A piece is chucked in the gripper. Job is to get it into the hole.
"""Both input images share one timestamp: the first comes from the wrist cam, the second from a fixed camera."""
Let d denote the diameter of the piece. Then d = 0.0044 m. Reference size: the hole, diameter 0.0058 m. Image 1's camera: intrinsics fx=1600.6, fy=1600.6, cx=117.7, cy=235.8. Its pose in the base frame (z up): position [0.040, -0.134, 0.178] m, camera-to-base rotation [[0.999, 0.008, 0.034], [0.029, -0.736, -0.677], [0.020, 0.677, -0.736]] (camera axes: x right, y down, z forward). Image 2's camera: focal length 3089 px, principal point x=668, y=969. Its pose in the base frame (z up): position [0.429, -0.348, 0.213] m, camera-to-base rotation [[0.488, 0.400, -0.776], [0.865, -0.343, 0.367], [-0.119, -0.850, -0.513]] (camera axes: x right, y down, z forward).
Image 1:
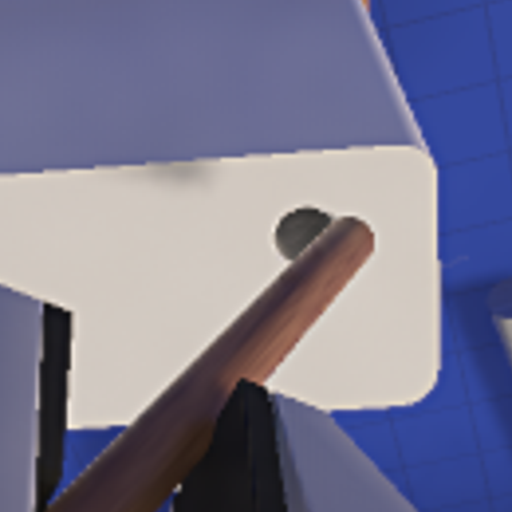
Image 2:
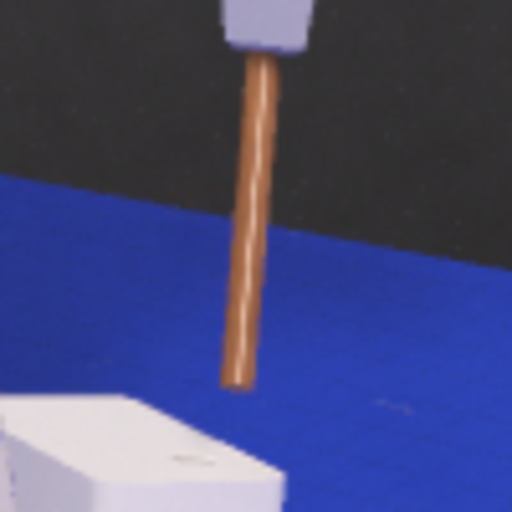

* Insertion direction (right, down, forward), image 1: [0.01, -0.43, 0.90]
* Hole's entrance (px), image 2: x=192, y=458
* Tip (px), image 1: x=349, y=241
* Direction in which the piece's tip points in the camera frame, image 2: [-0.08, 1.00, -0.03]

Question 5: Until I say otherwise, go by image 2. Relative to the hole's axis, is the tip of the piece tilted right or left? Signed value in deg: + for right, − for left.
-1
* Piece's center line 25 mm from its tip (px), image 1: x=269, y=329
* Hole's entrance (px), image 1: x=306, y=238
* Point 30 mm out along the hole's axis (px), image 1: x=346, y=412
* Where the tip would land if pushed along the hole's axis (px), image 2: x=231, y=462

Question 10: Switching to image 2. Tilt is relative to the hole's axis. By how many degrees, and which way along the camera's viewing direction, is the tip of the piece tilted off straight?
23° toward the camera

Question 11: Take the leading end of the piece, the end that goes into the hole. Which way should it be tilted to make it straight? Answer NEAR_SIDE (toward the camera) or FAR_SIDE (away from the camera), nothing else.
FAR_SIDE
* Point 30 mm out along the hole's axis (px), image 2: x=208, y=223
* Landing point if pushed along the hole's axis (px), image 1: x=336, y=194
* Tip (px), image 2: x=236, y=387
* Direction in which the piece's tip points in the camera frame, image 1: [0.36, -0.24, 0.90]
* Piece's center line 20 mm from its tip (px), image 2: x=249, y=234
